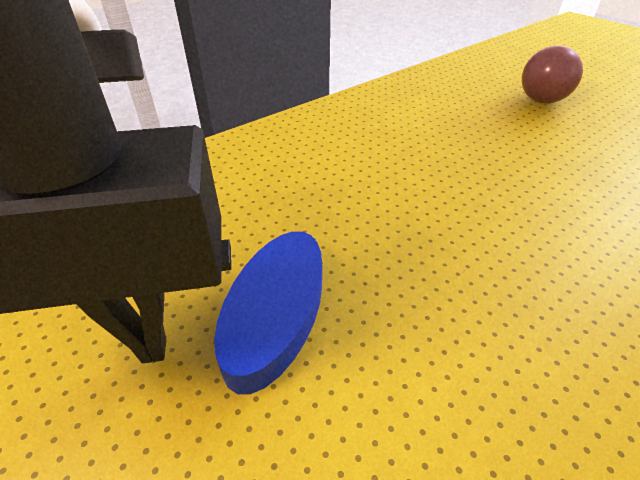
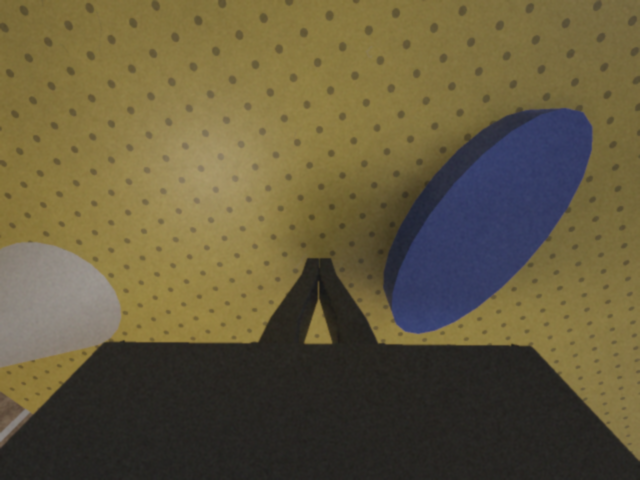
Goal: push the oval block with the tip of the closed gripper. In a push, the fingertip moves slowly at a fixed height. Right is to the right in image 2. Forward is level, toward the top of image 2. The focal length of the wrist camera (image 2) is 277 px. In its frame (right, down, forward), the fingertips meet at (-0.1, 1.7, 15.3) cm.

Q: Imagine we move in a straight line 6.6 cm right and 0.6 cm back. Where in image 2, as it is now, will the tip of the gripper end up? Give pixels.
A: (436, 280)

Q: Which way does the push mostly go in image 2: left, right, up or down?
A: right

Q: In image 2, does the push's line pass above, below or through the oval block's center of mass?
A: Below it

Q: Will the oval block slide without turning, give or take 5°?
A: No

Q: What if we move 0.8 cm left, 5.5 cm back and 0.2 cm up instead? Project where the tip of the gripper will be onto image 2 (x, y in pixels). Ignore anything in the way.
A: (305, 348)

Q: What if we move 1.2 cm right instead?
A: (340, 270)

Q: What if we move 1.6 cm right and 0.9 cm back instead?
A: (346, 285)
